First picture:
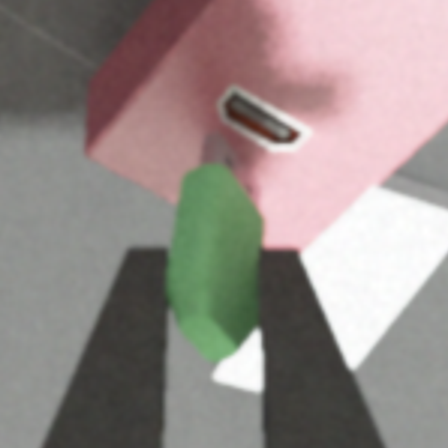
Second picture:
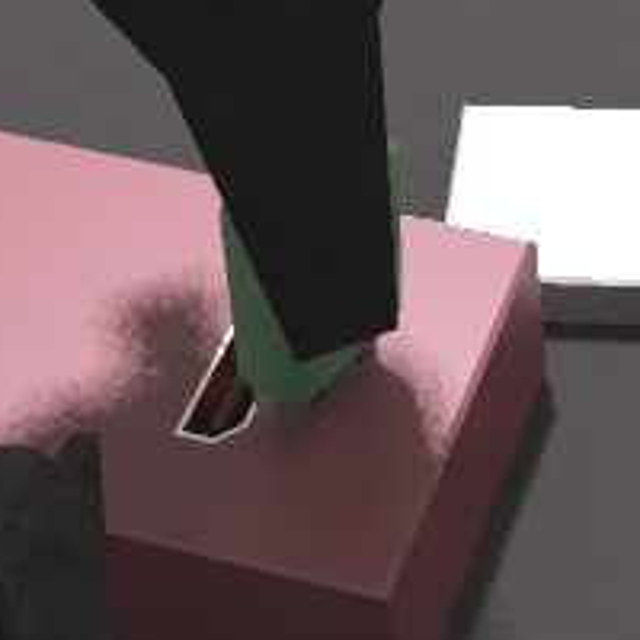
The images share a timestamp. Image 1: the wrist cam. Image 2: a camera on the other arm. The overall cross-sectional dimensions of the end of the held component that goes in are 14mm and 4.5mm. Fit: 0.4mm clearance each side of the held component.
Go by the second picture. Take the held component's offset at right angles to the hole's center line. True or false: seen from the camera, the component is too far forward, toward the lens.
True
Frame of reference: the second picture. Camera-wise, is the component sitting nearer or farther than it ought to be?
nearer
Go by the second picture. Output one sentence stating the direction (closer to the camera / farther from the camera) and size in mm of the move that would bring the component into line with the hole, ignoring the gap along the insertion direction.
Move it 4.4 mm farther from the camera.
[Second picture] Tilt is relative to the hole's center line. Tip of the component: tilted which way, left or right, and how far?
3° to the left
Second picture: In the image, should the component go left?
Yes
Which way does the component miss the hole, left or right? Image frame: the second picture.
right
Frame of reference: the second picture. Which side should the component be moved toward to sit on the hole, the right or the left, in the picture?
left
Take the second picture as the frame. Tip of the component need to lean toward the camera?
Yes
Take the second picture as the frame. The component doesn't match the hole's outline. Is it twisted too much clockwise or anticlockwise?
clockwise
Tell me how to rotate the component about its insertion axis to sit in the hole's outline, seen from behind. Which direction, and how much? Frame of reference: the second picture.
Counterclockwise, 22 degrees
